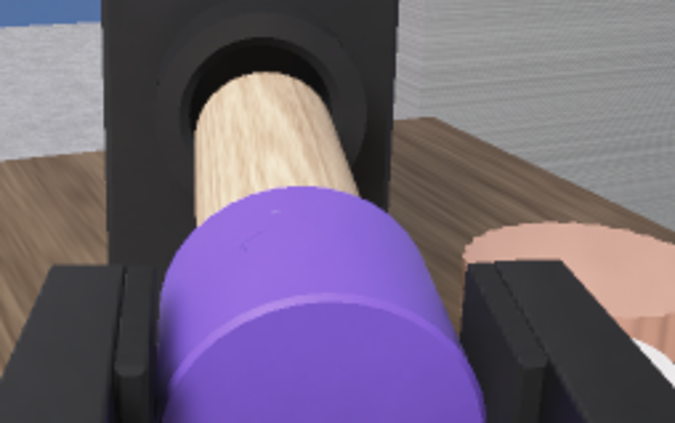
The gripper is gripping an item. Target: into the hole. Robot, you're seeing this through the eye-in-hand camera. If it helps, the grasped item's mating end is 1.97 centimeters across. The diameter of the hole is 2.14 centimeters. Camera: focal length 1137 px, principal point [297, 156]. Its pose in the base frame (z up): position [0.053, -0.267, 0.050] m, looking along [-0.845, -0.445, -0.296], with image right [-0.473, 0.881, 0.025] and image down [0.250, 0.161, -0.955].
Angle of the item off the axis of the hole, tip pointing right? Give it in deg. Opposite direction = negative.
1
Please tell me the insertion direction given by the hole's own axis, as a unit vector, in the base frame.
[-0.83, -0.56, 0.00]
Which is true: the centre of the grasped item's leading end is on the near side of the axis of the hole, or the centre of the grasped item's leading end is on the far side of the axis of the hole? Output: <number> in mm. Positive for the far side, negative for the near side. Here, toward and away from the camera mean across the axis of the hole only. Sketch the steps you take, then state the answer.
Tip at [264, 139], hole at [261, 118]
Gap along the axis ≈ 7.5 mm
Pushed straight in, it lands at [261, 125]
Its miss has a component of 6.7 px to the far side
Scale that way ≈ 6.49 px/mm
Offset = 6.7 / 6.49 = 1.0 mm
Answer: 1.0
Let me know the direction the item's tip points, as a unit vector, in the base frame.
[-0.83, -0.55, 0.05]
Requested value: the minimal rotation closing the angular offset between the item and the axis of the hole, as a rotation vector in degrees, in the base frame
[2, -2, 0]
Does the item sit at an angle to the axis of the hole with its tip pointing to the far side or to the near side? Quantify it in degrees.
3 degrees to the near side
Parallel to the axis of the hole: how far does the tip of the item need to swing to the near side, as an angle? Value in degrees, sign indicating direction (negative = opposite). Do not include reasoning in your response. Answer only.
-3
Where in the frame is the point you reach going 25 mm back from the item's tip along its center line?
[277, 206]
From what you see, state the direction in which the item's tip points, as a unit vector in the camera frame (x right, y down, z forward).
[-0.09, -0.34, 0.94]
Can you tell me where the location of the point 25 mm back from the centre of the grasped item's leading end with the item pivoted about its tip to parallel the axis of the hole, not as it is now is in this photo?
[278, 197]
